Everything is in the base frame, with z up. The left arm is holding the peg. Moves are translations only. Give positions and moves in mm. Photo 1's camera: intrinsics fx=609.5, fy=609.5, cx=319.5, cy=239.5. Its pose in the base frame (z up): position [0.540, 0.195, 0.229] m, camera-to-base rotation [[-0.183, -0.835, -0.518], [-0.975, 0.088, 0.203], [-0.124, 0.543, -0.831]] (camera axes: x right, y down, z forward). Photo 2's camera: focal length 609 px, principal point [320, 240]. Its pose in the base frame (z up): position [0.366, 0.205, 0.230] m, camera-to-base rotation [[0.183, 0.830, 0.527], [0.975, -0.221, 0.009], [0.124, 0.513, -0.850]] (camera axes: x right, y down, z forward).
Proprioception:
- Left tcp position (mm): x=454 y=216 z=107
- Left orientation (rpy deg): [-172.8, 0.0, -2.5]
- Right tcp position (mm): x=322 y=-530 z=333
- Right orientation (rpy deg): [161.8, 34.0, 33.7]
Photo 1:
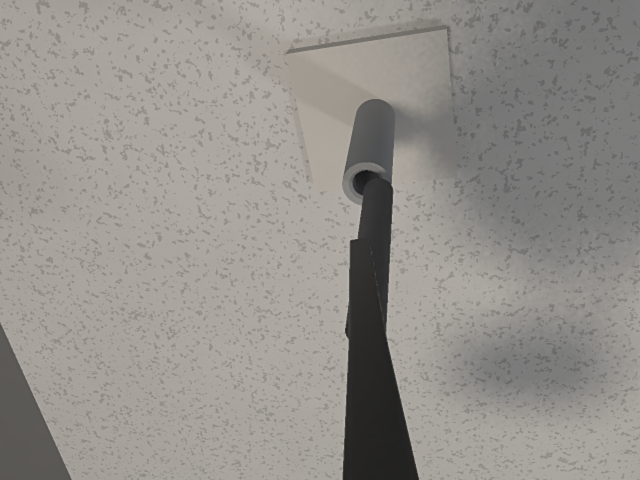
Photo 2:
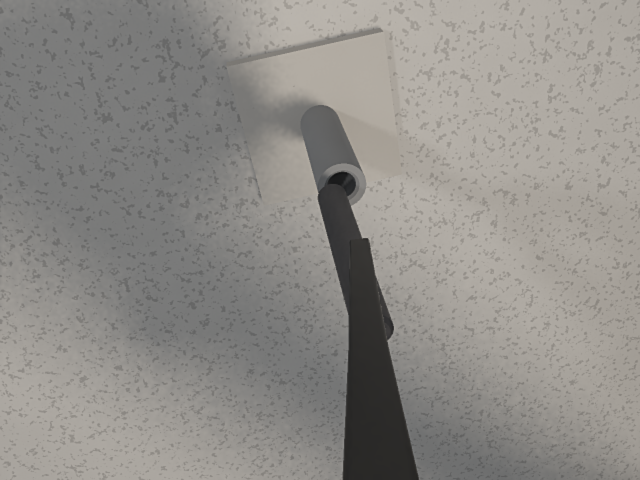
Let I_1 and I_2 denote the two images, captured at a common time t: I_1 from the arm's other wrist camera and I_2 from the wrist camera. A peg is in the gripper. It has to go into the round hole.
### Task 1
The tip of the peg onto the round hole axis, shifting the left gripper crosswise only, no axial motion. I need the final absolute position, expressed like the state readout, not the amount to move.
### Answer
x=454 y=220 z=107
